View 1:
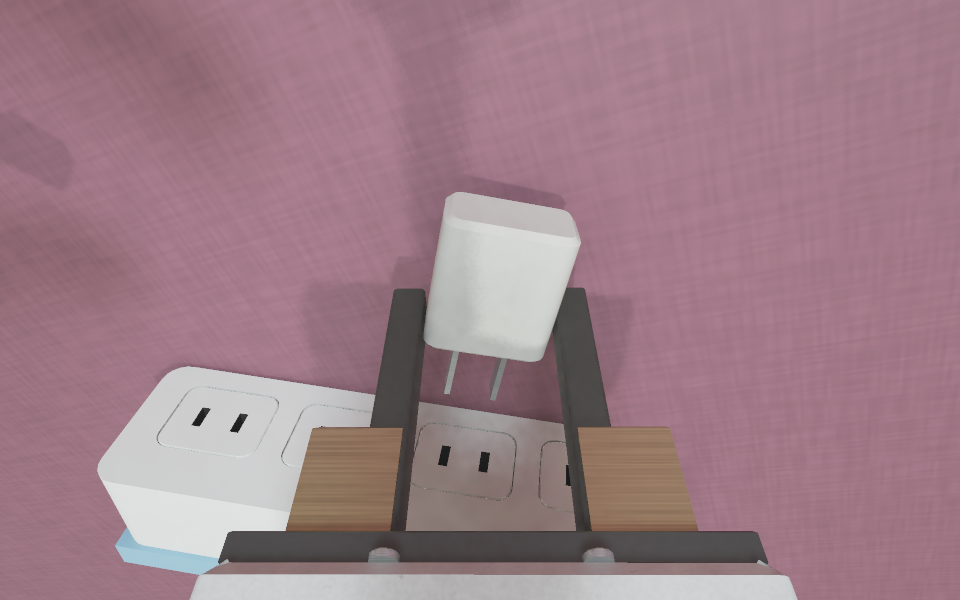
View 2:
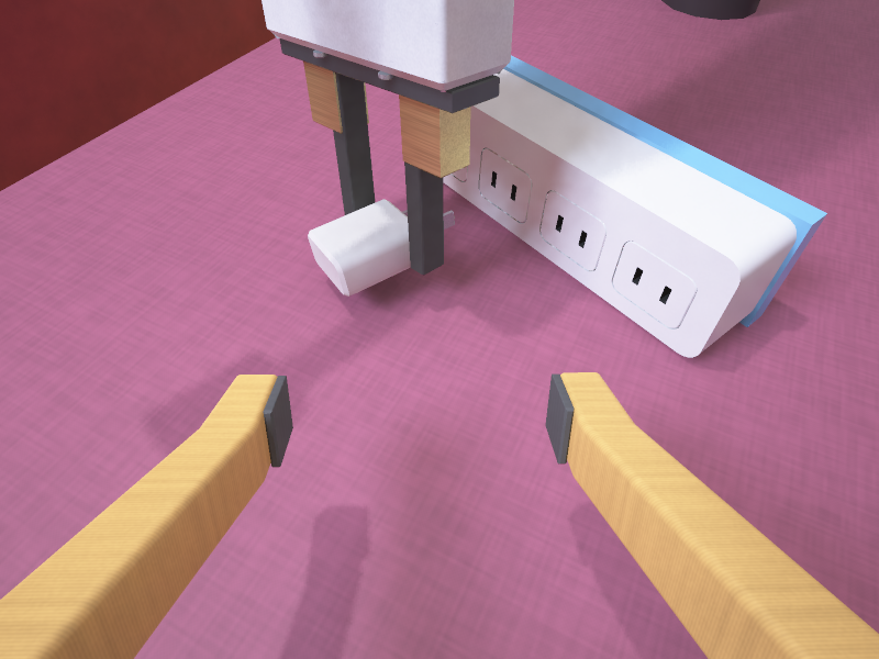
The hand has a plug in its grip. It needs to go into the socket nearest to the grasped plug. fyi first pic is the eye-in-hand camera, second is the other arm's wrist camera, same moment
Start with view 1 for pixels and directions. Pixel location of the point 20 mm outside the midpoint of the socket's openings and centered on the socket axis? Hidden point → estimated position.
[468, 417]
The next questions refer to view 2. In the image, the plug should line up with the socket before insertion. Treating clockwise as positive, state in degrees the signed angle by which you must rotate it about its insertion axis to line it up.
+7°
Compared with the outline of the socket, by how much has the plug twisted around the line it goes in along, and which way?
Anticlockwise, 7°.
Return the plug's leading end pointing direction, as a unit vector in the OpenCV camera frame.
[0.84, -0.44, 0.32]
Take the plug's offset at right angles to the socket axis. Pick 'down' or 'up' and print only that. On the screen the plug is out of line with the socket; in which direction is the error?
up
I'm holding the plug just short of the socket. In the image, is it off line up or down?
up
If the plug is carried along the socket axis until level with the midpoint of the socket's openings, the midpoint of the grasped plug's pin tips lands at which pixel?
[504, 182]
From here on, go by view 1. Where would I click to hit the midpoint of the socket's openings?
[464, 458]
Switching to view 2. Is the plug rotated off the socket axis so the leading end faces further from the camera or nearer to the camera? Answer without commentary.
nearer
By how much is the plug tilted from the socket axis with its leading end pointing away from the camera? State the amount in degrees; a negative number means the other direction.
-7
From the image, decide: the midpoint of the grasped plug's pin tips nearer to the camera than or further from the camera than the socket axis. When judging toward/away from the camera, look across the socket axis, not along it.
nearer
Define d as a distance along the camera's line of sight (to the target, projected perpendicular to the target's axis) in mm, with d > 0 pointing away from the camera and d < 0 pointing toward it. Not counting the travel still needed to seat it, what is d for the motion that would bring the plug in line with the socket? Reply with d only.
1.5
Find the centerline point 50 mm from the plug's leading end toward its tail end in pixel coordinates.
[337, 259]
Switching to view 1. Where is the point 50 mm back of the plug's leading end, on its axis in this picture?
[508, 233]
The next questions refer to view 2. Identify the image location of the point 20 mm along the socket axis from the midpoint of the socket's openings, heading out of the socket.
[469, 202]
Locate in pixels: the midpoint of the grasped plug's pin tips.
[445, 210]
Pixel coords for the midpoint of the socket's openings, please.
[503, 185]
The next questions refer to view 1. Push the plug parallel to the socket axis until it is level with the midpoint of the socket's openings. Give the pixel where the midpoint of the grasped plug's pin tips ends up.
[462, 463]
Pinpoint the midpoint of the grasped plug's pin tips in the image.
[469, 390]
